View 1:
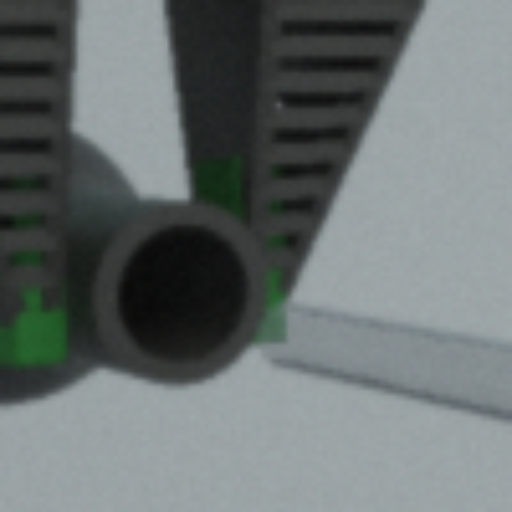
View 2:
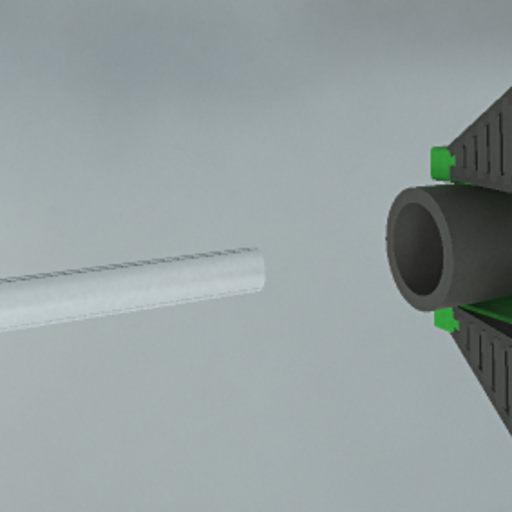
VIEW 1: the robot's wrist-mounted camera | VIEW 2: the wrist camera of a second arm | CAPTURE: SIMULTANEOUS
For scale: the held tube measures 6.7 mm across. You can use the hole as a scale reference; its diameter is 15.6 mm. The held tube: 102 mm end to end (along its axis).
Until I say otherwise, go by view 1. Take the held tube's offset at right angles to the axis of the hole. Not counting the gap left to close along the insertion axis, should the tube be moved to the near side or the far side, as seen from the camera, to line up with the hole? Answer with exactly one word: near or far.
near
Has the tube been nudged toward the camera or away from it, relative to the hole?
Away from it
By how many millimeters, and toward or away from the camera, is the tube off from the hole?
0.6 mm away from the camera.
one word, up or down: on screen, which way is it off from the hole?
down
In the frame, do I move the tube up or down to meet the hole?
up
